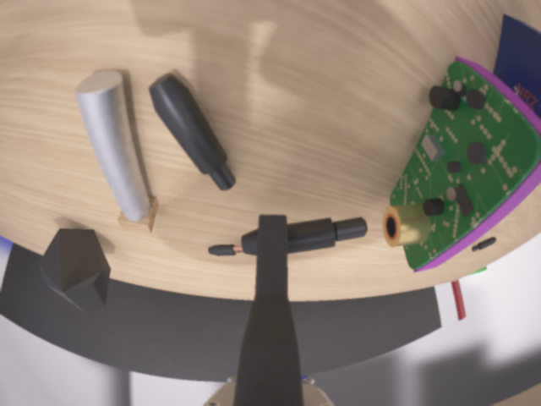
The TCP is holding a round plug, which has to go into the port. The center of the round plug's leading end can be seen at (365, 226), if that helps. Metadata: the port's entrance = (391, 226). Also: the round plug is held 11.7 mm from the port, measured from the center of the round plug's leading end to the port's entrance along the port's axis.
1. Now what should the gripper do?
Swing the round plug's back end 4° toward the top of the picture and 3° to the near side, pivoting on its tip. Move the round plug 1.5 mm toward the bottom of the picture and 0.7 mm to the near side. Then slide it straight in.
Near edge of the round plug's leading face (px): (367, 225)
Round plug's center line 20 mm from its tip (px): (317, 234)
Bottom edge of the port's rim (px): (391, 237)
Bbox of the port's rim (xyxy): [386, 216, 396, 237]
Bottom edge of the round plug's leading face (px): (366, 233)
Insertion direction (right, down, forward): [1.00, -0.07, -0.05]
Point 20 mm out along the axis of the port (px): (346, 231)
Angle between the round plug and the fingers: 85°
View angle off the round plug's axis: 72°
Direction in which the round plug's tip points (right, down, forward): [0.98, -0.15, -0.09]
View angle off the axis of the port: 62°
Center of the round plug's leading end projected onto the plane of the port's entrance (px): (390, 223)
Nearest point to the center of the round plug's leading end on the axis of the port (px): (366, 229)
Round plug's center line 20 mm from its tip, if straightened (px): (317, 230)
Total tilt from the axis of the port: 5°
